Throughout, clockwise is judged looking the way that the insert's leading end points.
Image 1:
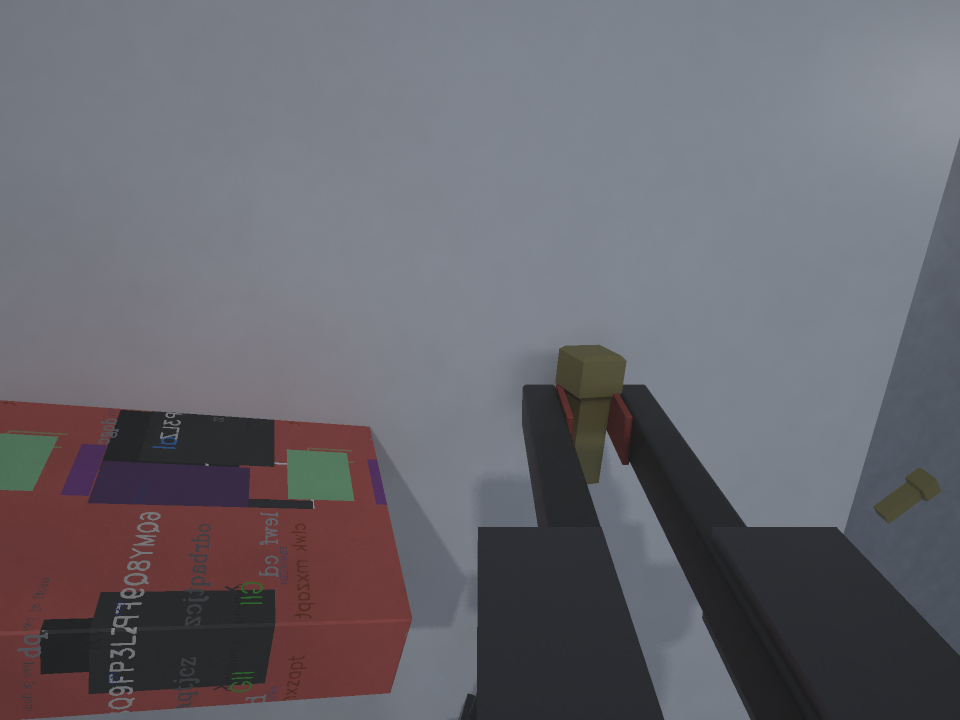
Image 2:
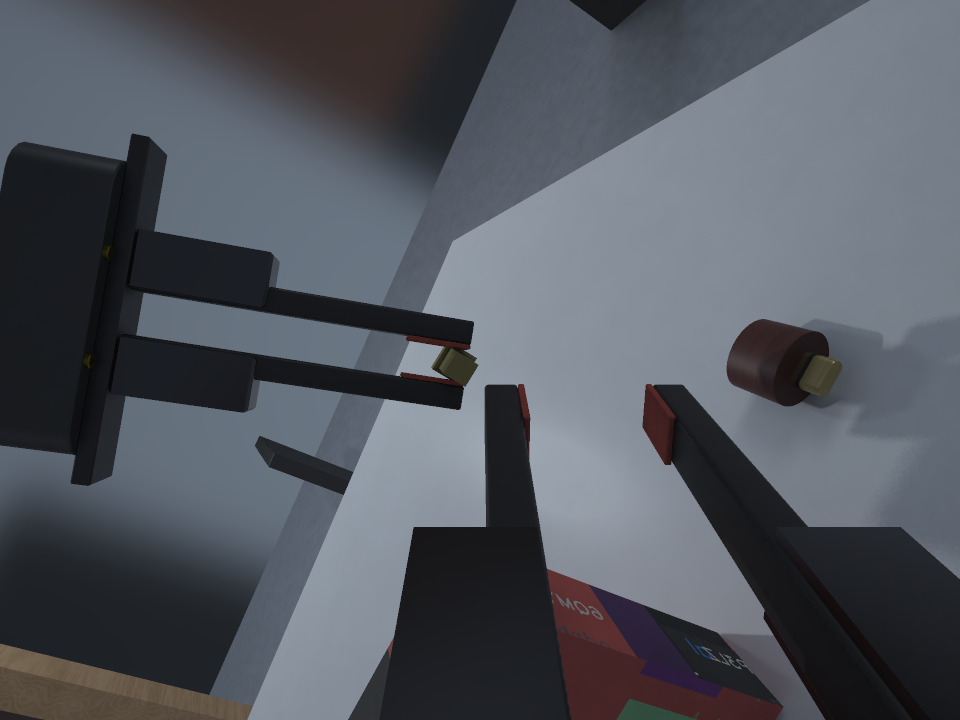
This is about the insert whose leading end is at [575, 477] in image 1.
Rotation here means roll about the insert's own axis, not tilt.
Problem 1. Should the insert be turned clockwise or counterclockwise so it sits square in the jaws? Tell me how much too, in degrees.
Clockwise, 22°
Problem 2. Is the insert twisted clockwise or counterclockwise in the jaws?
Counterclockwise
